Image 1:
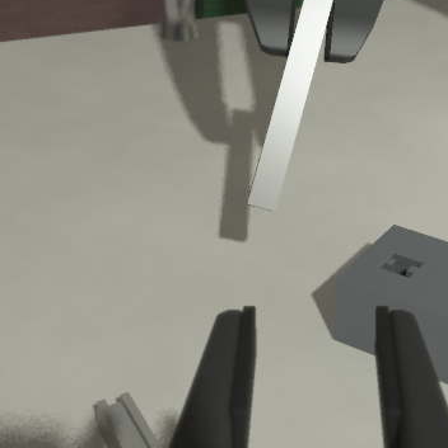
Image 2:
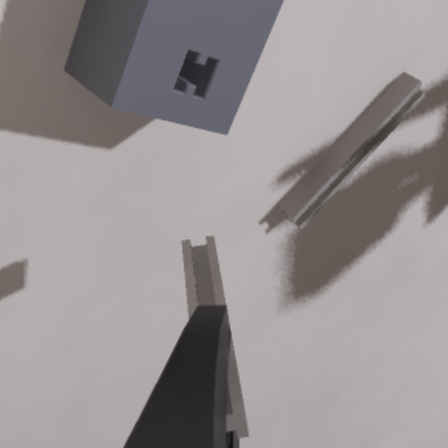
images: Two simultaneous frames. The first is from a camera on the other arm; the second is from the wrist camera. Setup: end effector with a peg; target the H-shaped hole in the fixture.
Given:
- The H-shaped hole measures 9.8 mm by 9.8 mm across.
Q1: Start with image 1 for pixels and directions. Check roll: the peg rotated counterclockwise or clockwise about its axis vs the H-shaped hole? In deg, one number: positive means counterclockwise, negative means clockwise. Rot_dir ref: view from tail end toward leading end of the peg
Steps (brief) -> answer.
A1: Across its leading end, its midline runs from [246, 204] to [274, 211]
Matched to the H-shaped hole, that would run from [248, 204] to [272, 211]
So it's rolled about 32° counterclockwise
Final answer: 32
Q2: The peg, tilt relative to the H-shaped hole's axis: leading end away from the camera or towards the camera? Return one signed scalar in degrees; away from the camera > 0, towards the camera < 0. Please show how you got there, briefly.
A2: If it were straight, the peg would be seen about 61° from end-on
It's seen about 92° from end-on
Its tail end leans 92 - 61 = 31° away from the camera, so its leading end points towards the camera
Final answer: -31
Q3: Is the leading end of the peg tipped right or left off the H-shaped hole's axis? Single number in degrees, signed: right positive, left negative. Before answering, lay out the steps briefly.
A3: Leading end at [260, 207]
50 mm back along its center line: [303, 54]
If it were straight, that would be at [263, 57]
The difference has a component of 34.7 px right
At about 3.29 px/mm, that's 34.7 / 3.29 = 10.5 mm
Its tail end leans asin(10.5 / 50) = 12° that way, so its leading end points left
Final answer: -12
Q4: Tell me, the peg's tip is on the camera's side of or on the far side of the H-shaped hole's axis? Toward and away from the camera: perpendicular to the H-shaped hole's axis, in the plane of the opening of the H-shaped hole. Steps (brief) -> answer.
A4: Image 1: leading end at [260, 207], H-shaped hole at [401, 264]
Image 2: leading end at [200, 252], H-shaped hole at [196, 75]
Let g be the gap along the axis, d the offset away from image 1's camera, and s the offset to the right in image 1
s ≈ -43.7 mm
In image 1 it looks 13.1 mm out along the axis: 0.85 g + 0.53 d + 0.04 s = 13.1
In image 2 it looks 24.3 mm out along the axis: 0.68 g - 0.55 d - 0.48 s = 24.3
Solving: g = 12.0 mm, d = 8.8 mm
Final answer: far side
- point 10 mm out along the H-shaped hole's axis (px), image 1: [403, 235]
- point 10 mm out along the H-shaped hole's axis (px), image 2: [221, 92]
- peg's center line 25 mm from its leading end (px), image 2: [206, 299]
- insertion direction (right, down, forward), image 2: [-0.67, -0.57, 0.48]
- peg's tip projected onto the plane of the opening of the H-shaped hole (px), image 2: [175, 230]
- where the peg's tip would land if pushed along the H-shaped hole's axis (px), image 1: [260, 241]
